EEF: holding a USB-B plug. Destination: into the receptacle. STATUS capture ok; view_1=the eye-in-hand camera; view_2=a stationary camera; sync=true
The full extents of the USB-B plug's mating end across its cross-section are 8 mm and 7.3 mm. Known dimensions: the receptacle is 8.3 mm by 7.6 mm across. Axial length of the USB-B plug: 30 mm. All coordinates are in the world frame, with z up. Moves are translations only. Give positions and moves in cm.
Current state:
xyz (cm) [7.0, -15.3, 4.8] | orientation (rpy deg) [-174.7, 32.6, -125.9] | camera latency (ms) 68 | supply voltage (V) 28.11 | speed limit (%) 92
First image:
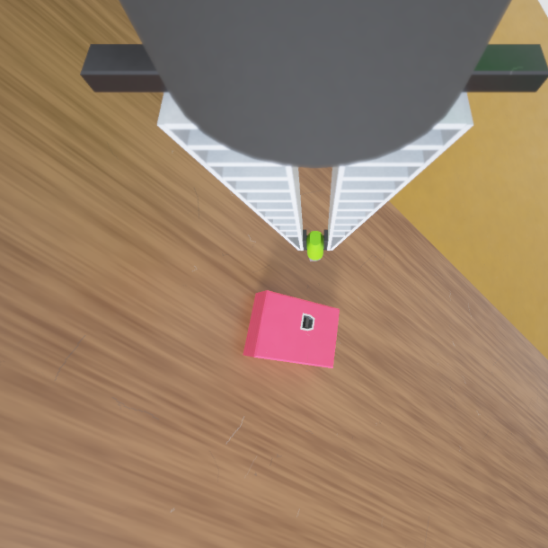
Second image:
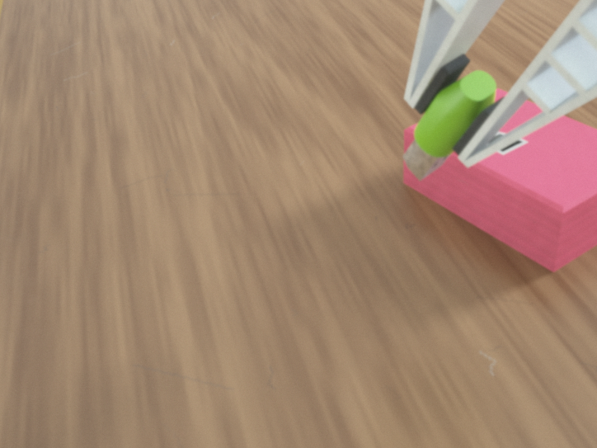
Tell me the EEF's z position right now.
4.8 cm
